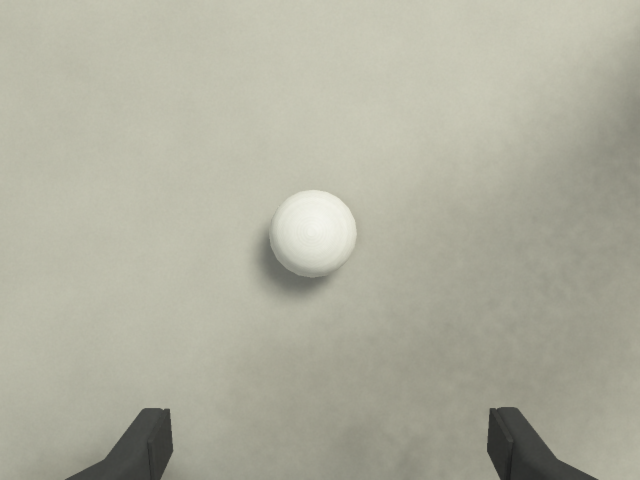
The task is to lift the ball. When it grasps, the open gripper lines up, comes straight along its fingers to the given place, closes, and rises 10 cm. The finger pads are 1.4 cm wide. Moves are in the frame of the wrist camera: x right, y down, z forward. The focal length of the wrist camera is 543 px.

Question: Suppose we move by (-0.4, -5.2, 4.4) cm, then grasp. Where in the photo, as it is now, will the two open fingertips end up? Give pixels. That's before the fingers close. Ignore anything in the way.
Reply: (193, 246) and (439, 245)

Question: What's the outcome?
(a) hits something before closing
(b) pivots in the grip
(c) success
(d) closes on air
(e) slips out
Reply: e
